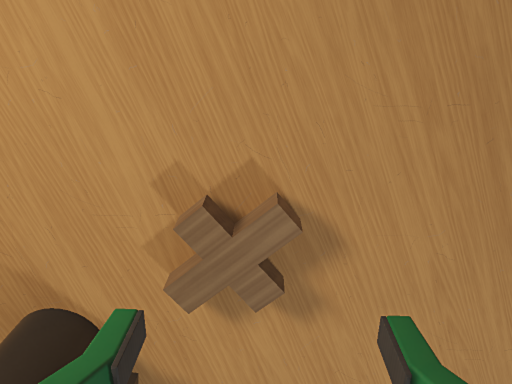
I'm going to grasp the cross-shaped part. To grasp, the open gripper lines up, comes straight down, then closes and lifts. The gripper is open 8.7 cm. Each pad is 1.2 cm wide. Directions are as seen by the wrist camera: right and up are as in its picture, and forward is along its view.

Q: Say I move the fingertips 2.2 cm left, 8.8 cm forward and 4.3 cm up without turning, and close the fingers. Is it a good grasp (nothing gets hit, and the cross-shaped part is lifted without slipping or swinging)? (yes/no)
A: no
